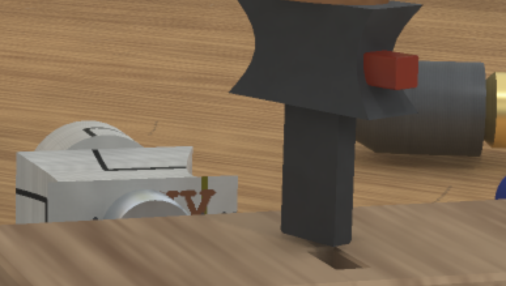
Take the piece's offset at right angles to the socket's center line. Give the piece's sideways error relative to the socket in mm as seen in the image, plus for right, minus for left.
-3 mm
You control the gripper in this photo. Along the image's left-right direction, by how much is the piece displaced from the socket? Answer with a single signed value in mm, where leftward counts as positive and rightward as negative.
+3 mm
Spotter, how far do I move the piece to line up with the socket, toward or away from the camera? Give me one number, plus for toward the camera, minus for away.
+7 mm
